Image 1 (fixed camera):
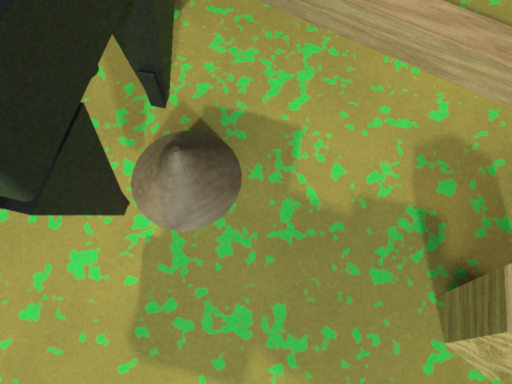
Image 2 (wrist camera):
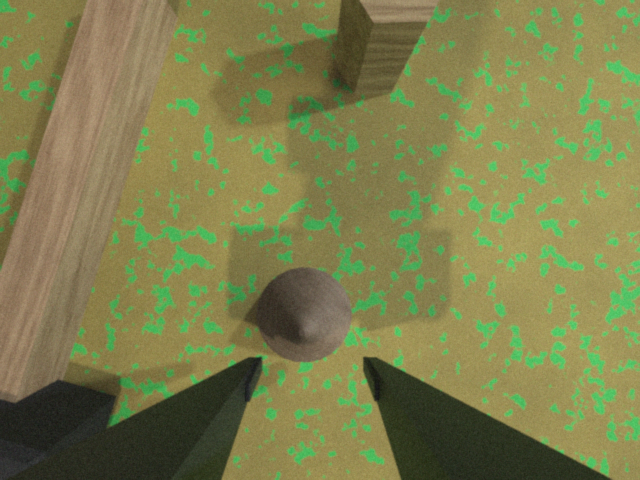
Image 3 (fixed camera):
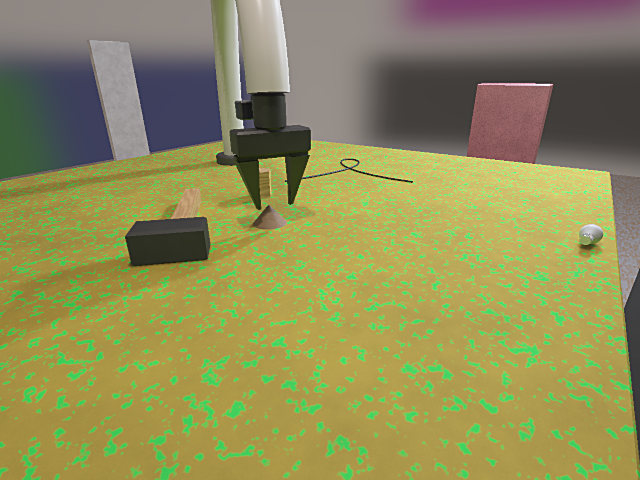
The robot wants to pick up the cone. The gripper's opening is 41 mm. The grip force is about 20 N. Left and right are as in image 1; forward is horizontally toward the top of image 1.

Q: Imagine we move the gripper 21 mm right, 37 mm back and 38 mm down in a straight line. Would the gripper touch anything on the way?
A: Yes.
